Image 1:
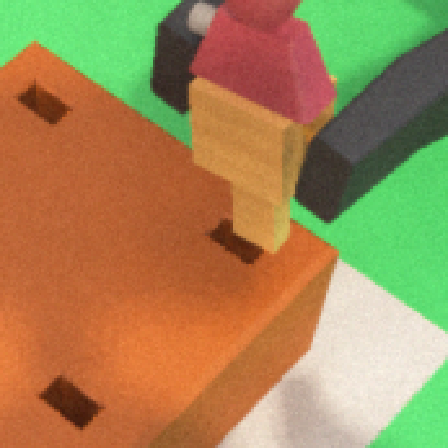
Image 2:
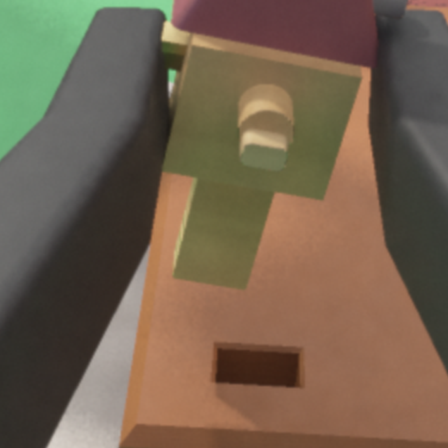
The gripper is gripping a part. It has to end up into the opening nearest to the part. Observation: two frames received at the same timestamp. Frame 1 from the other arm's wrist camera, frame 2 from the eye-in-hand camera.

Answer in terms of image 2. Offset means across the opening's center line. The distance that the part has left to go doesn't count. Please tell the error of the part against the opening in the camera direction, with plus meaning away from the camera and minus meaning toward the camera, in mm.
+3.6 mm

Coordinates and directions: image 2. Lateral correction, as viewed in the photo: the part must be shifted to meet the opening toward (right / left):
Right

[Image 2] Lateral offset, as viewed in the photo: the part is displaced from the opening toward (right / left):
Left

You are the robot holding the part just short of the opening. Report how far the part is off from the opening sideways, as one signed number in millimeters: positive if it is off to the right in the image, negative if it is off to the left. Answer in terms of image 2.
-7.3 mm

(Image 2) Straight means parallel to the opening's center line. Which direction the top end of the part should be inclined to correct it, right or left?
It should be inclined to the left.

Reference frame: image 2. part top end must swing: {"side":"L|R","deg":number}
{"side":"L","deg":9}

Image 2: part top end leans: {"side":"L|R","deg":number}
{"side":"R","deg":9}
